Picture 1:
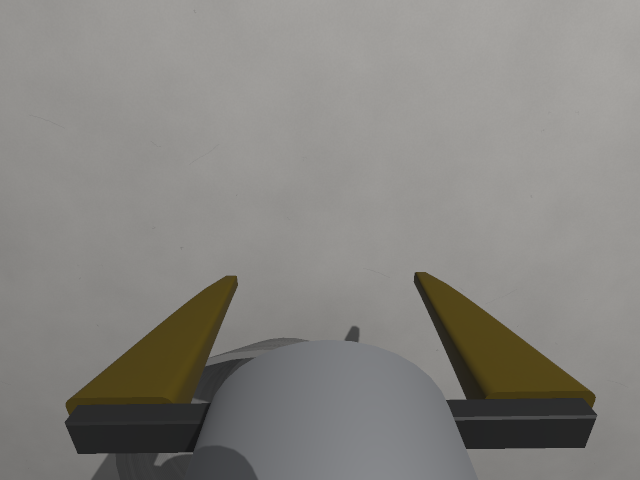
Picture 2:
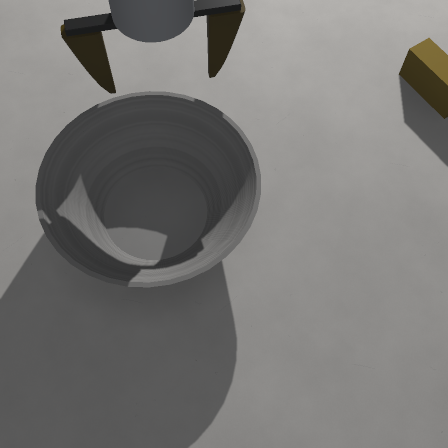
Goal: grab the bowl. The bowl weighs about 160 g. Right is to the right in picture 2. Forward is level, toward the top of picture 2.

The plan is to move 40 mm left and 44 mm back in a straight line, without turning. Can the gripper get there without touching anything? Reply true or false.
false
